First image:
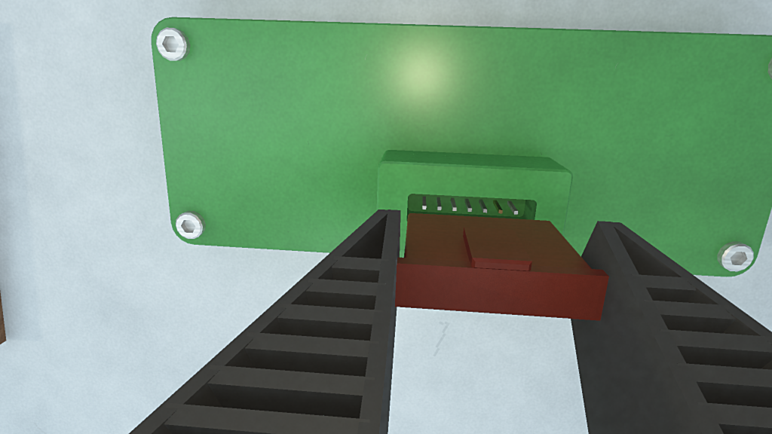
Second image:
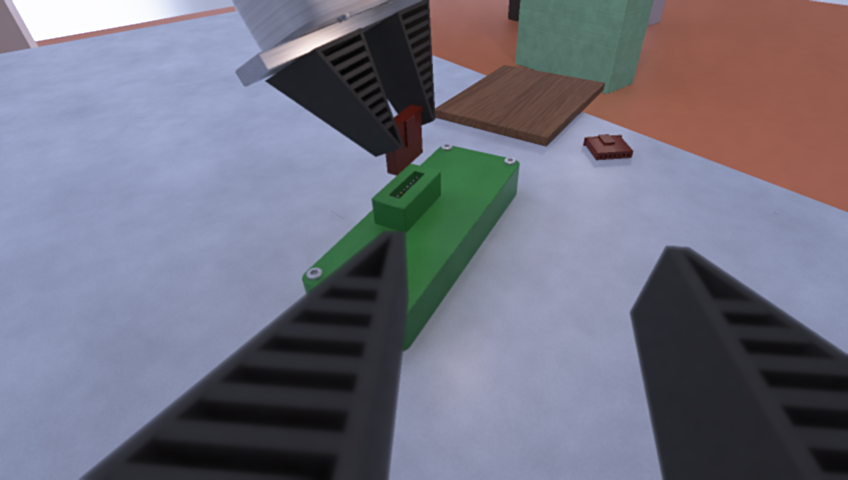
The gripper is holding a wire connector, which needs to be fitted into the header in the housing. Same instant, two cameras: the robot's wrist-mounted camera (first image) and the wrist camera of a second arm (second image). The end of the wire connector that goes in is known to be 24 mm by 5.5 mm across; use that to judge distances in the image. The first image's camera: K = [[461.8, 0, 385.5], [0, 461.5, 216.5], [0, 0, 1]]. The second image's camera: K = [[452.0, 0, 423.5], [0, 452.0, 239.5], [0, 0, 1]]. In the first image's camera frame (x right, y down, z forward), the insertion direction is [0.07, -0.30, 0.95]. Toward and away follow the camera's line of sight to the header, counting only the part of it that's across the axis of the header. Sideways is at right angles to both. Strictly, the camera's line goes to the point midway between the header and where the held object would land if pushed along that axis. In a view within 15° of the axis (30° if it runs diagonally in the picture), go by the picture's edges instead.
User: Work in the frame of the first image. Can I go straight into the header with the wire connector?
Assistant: Yes. It's lined up and straight, so slide it straight in.
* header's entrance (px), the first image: (470, 212)
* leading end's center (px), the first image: (477, 231)
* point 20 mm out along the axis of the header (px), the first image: (483, 249)
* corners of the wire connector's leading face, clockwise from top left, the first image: (408, 212), (551, 220), (546, 250), (406, 242)
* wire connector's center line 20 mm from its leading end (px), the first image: (495, 282)
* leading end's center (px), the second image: (405, 162)
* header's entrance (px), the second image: (407, 184)
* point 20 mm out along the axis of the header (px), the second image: (404, 146)
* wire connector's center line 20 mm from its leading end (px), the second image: (402, 122)
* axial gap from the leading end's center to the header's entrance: 12 mm
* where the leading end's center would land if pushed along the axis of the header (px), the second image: (407, 184)
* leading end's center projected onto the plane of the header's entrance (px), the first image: (470, 212)

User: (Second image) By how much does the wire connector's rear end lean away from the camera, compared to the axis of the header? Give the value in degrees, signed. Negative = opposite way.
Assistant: 0
